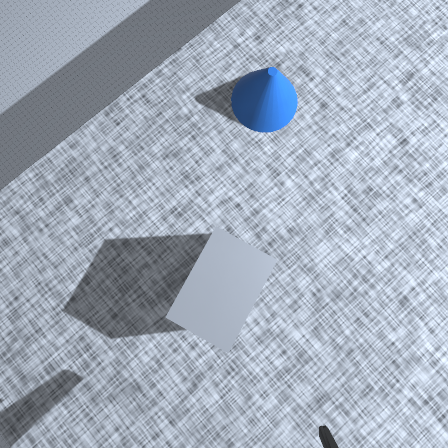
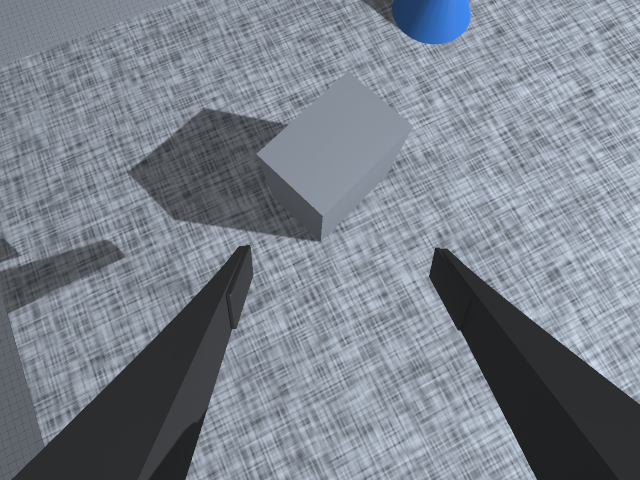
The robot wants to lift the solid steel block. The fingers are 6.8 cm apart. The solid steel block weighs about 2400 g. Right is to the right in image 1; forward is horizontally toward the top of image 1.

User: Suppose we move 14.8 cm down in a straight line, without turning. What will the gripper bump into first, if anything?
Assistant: The table
